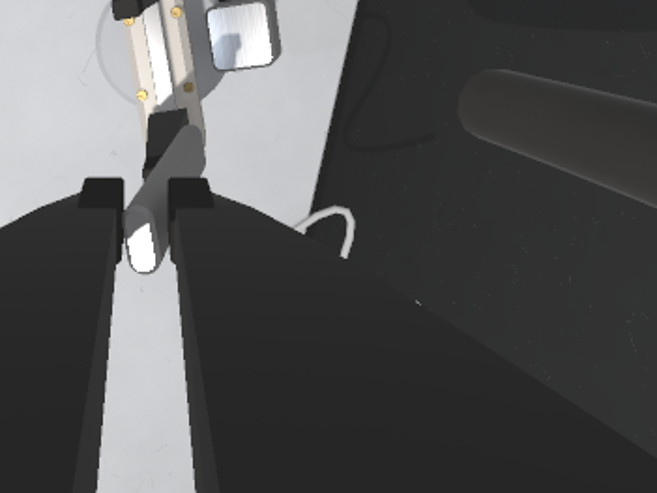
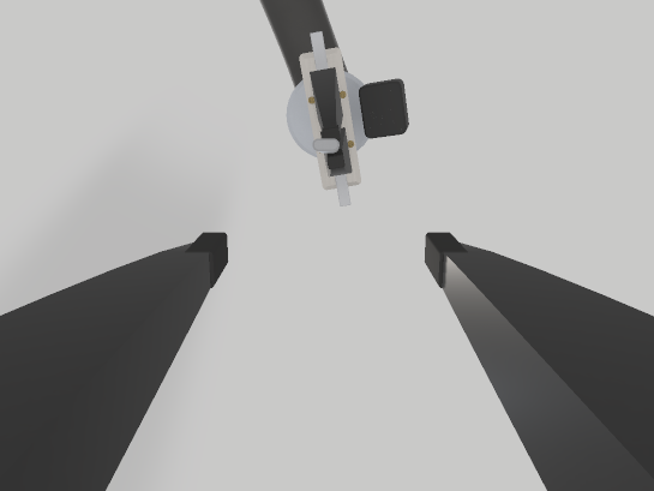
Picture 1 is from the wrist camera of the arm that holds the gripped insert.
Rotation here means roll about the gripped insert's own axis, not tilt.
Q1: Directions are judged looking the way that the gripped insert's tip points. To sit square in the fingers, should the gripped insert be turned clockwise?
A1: yes
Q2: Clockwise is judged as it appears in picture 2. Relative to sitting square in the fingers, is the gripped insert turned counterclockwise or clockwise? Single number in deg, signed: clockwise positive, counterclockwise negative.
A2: +10
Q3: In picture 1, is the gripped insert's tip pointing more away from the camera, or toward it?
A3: away
